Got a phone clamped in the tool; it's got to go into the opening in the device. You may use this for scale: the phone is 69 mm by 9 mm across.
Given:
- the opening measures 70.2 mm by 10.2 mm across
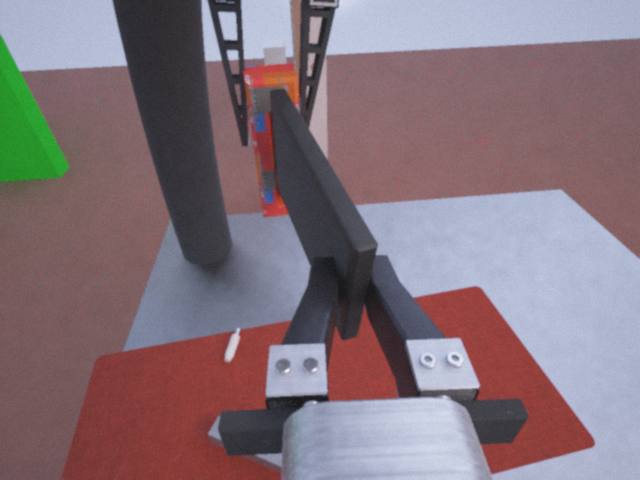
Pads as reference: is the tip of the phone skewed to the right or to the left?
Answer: left

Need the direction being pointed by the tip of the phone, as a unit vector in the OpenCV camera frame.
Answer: [-0.33, -0.71, 0.62]

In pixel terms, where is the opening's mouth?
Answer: (281, 163)

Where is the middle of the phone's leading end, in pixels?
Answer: (280, 142)

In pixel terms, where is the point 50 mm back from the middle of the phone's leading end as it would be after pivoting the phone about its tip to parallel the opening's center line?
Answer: (290, 189)

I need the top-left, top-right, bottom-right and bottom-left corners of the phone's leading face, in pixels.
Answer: (271, 91), (283, 89), (287, 184), (278, 185)

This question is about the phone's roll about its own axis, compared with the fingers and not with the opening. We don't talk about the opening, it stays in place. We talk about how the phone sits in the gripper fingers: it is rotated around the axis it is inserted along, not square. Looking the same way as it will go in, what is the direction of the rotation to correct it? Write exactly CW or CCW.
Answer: CCW

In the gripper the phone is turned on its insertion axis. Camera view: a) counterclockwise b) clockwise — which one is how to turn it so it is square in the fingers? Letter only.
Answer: a

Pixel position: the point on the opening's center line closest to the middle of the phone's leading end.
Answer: (283, 168)

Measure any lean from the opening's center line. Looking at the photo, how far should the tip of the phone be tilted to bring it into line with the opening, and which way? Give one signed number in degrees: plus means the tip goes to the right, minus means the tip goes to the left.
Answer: 8°

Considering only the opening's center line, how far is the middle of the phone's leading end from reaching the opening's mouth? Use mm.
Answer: 7 mm

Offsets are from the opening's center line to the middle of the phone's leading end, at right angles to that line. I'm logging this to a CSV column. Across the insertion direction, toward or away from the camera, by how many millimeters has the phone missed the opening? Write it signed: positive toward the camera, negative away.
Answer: 18

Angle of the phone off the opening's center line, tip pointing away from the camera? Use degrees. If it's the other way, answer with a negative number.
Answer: -7

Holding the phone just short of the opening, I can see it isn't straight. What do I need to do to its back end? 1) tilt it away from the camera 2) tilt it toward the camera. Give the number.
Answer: 2

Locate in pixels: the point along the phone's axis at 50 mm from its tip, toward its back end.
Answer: (306, 195)

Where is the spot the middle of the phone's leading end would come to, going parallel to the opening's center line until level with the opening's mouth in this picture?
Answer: (279, 137)

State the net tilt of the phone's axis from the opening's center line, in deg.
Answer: 11°
